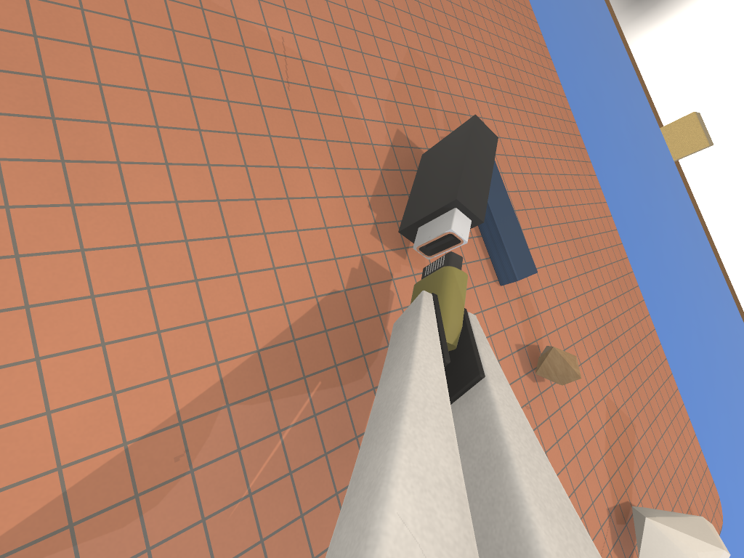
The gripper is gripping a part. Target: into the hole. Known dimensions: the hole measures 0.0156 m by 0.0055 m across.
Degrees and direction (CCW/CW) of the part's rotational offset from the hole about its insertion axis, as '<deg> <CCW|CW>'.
9.1 CCW

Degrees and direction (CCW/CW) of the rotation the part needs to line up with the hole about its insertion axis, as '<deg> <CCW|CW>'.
9.1 CW

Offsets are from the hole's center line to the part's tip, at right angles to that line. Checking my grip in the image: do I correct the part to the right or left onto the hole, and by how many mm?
Left, 2 mm

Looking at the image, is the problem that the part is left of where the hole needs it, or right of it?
It's right of it.

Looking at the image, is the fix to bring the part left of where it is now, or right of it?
The fix is to bring it left.

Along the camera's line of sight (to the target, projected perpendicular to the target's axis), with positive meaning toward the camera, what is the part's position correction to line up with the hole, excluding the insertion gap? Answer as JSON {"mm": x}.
{"mm": -3}

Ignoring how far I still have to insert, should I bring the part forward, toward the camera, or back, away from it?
I should bring it back.

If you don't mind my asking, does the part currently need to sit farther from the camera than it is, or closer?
farther

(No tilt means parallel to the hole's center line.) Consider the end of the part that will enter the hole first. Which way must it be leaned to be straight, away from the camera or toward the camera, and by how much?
Away from the camera, 2.4°

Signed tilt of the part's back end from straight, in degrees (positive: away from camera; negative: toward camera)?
+2.4°

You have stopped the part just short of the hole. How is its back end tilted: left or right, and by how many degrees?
Right, 3.3°
